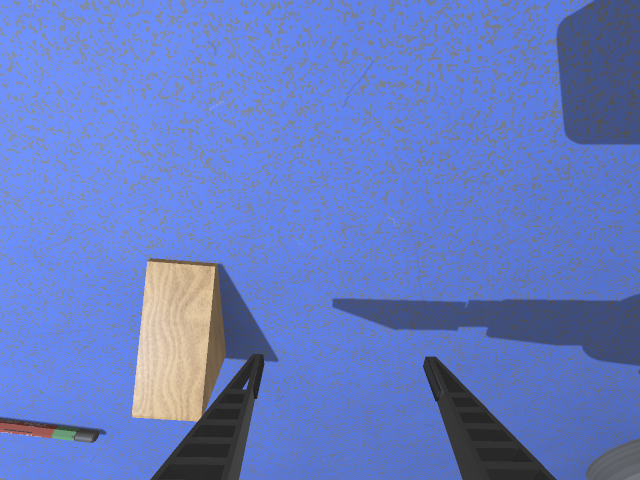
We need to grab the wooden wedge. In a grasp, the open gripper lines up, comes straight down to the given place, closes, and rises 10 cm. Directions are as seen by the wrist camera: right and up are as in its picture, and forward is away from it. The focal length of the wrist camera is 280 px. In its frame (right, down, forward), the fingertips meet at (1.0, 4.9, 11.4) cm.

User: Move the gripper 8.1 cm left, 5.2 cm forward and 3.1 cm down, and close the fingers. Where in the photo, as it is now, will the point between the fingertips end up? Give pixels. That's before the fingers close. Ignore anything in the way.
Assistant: (199, 374)

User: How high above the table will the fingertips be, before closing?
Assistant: 0.9 cm

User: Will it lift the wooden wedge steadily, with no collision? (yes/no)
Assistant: no
